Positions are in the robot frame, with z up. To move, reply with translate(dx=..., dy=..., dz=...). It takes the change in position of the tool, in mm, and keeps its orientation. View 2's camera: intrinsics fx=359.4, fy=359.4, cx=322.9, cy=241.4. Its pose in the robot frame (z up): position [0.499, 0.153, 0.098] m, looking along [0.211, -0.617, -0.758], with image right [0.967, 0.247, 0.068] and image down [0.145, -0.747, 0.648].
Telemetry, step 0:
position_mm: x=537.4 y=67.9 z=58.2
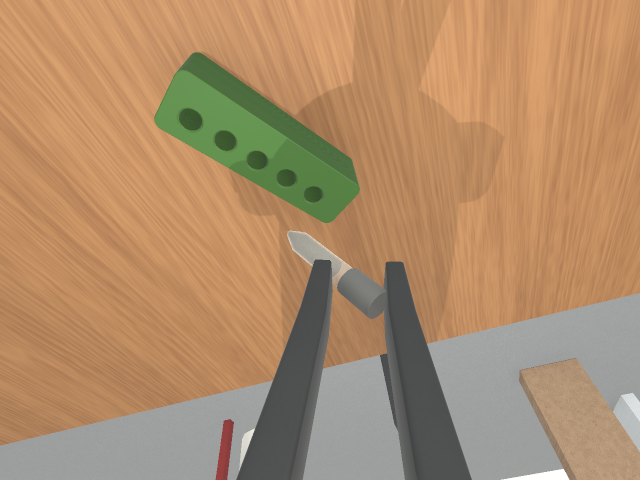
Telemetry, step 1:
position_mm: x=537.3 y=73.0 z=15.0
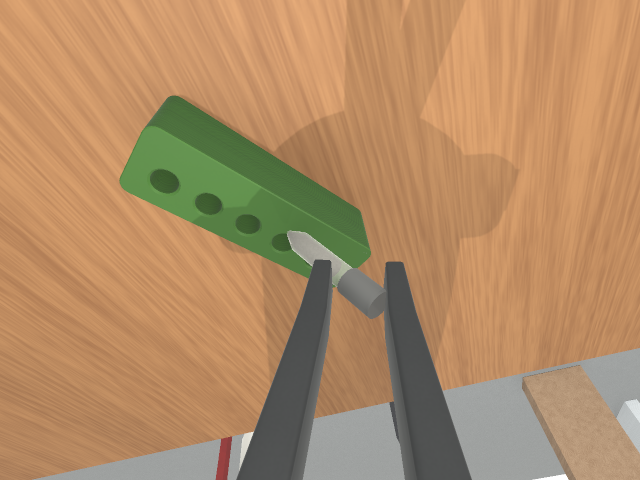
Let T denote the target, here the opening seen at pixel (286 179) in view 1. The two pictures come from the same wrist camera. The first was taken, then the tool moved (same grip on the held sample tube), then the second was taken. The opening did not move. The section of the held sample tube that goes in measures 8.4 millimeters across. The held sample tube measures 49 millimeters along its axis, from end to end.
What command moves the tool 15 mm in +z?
translate(dx=0.0, dy=0.0, dz=15.0)
